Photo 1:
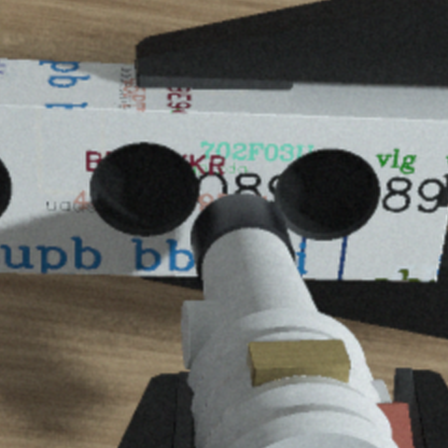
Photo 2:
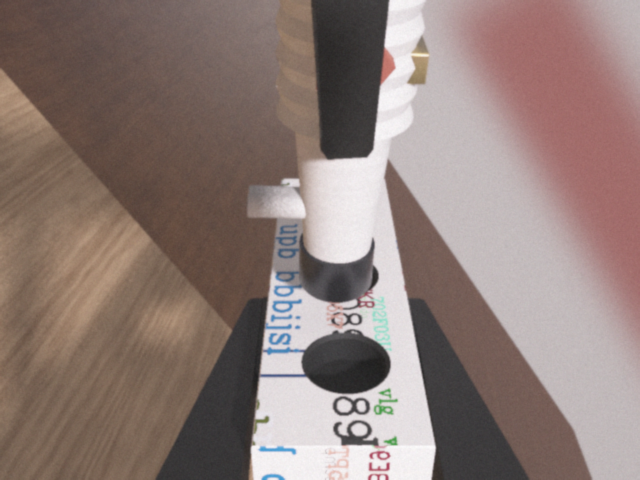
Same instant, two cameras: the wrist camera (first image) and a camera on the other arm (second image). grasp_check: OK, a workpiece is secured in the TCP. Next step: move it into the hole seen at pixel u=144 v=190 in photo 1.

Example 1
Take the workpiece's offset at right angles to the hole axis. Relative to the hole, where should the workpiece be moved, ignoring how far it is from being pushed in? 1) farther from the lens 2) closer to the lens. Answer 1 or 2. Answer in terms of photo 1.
2

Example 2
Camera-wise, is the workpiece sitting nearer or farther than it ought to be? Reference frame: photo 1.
farther

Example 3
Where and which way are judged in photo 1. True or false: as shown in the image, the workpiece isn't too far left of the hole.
True

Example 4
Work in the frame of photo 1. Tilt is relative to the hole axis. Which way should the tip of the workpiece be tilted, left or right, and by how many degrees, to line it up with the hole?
Right, 5 degrees

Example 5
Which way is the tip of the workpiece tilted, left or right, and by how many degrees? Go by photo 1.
Left, 5 degrees
